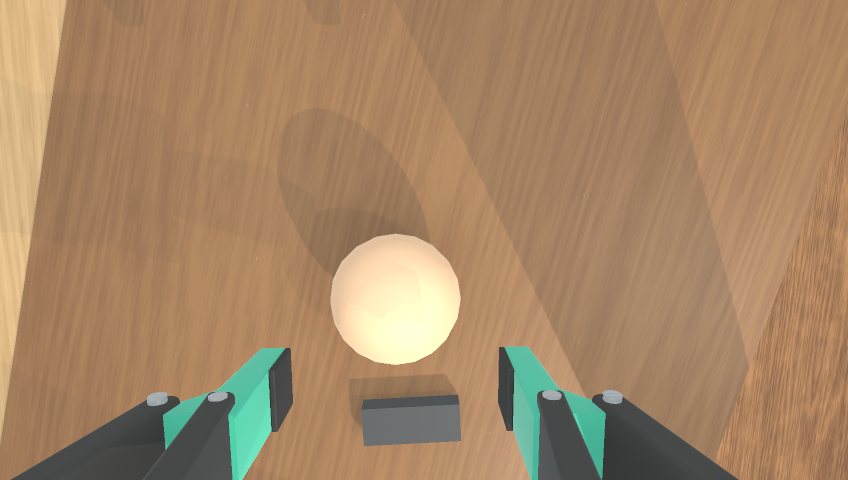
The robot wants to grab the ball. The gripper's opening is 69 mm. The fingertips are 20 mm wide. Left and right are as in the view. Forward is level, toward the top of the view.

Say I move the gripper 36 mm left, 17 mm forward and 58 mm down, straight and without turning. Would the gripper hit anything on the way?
Yes.
